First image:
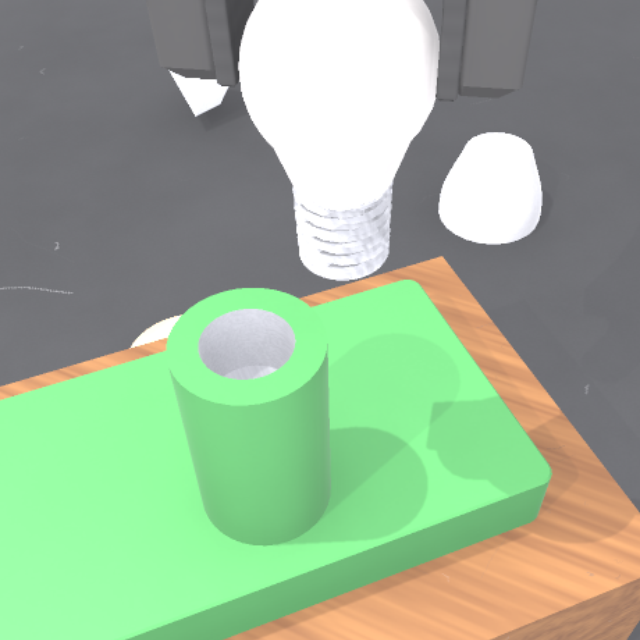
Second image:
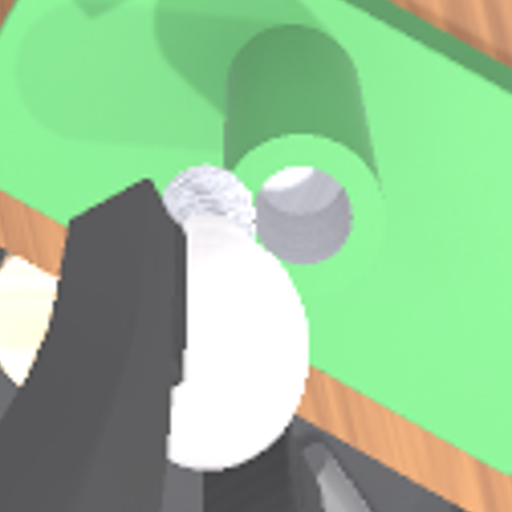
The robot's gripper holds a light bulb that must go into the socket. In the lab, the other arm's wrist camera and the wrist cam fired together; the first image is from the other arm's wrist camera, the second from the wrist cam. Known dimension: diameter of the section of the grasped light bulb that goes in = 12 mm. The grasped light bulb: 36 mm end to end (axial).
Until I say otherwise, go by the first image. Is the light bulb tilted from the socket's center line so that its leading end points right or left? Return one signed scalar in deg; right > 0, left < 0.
+1.2
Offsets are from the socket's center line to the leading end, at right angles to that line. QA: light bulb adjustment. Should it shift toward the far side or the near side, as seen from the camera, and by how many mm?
Near side, 4 mm
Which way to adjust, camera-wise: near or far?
Near.
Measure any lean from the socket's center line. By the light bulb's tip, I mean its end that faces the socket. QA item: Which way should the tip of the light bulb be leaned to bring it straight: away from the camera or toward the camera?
The tip should be leaned 2.5° toward the camera.
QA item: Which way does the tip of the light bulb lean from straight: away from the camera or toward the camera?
The tip leans 2.5° away from the camera.
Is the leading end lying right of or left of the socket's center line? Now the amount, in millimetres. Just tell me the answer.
Right, 14 mm
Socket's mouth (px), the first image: (246, 342)
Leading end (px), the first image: (343, 250)
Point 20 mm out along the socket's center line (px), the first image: (230, 225)
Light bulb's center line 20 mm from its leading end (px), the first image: (340, 113)
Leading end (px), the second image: (205, 210)
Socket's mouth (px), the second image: (302, 215)
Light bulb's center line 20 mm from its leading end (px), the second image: (207, 311)
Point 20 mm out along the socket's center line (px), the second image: (310, 312)
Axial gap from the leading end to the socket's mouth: 11 mm
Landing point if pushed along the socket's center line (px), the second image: (208, 162)
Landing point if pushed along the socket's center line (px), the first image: (343, 313)
